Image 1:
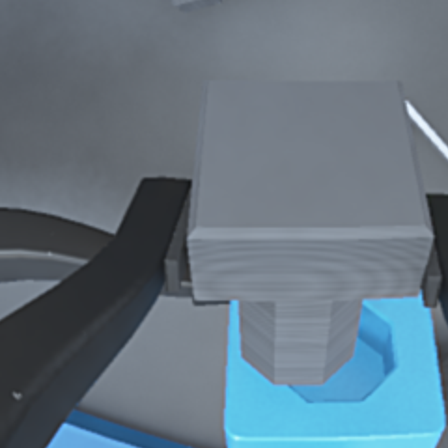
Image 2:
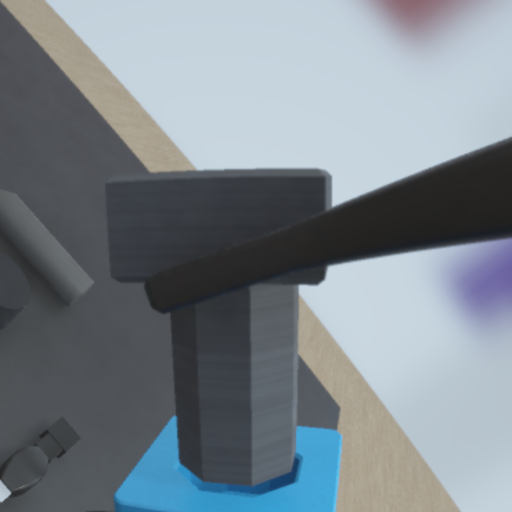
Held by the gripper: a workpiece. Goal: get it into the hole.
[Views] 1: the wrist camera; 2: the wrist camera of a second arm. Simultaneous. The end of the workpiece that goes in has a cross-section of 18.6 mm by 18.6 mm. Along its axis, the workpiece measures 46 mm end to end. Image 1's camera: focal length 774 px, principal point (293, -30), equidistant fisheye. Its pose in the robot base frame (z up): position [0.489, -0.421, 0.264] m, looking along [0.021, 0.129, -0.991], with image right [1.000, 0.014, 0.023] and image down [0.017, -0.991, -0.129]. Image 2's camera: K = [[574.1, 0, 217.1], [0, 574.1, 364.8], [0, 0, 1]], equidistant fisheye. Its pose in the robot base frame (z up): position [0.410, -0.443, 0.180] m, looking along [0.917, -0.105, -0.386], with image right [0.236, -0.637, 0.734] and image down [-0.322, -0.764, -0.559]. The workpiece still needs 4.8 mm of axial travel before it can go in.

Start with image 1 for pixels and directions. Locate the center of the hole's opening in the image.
(332, 345)

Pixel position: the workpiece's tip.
(296, 338)

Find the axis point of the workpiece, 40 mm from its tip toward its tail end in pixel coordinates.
(305, 182)

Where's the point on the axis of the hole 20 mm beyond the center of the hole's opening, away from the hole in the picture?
(341, 285)

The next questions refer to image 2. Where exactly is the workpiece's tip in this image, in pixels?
(238, 456)

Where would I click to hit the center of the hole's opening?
(239, 462)

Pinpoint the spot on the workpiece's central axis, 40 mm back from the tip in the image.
(233, 213)

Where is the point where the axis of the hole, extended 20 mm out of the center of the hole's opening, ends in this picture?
(241, 358)

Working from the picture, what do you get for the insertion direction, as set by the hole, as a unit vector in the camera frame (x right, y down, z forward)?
[-0.01, 0.94, 0.33]

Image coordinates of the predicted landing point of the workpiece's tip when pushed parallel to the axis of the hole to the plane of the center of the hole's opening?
(237, 480)

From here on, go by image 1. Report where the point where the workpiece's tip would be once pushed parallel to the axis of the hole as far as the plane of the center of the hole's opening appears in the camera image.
(295, 350)

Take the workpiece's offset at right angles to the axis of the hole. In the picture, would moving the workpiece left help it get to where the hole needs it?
No

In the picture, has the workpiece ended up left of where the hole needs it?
Yes

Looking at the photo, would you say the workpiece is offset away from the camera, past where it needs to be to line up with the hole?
No

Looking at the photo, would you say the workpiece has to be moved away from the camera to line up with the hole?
Yes

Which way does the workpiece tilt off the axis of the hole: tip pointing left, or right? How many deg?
Right, 0.2°

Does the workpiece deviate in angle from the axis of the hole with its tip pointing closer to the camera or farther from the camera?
Closer

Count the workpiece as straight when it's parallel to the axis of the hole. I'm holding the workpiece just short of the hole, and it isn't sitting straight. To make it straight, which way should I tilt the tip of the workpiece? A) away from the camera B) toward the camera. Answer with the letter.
A

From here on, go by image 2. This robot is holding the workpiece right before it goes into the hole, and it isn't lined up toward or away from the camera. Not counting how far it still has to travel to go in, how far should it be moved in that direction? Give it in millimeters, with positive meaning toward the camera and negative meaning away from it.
-7 mm

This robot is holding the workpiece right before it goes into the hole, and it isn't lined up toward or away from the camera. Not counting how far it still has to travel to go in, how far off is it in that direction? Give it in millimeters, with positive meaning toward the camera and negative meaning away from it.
+7 mm

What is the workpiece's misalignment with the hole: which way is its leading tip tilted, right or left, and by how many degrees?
Right, 2.0 degrees

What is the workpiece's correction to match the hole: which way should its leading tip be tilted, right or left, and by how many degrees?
Left, 2.0 degrees
